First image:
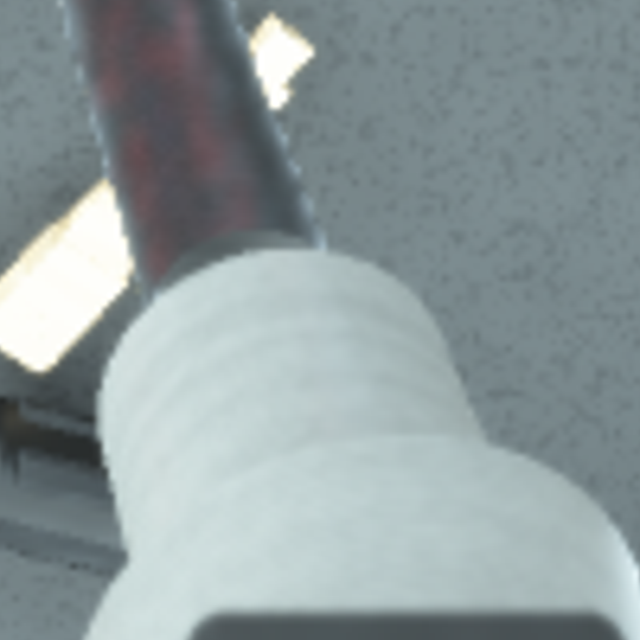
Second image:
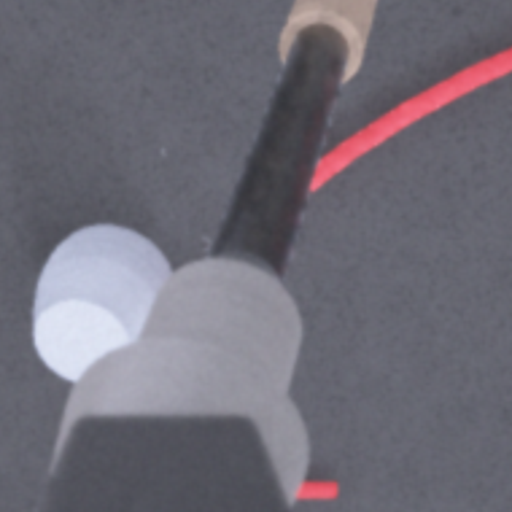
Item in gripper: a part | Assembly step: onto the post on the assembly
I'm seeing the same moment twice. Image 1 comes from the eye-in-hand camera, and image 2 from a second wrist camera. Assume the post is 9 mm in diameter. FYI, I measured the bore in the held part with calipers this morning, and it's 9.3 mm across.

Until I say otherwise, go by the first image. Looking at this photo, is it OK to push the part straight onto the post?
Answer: Yes. It's lined up and straight, so push it straight on.
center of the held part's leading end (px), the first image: [274, 397]
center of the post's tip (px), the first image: [246, 313]
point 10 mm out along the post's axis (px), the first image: [286, 434]
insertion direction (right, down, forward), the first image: [-0.22, -0.54, 0.82]
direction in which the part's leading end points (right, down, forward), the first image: [-0.22, -0.54, 0.82]
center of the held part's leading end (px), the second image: [226, 322]
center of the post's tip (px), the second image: [239, 286]
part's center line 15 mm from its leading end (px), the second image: [196, 409]
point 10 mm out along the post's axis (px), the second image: [221, 338]
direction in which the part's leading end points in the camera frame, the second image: [0.22, -0.54, 0.82]
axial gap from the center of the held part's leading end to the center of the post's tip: 0.0071 m
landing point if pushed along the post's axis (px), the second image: [239, 286]
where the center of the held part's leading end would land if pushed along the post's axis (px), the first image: [246, 313]
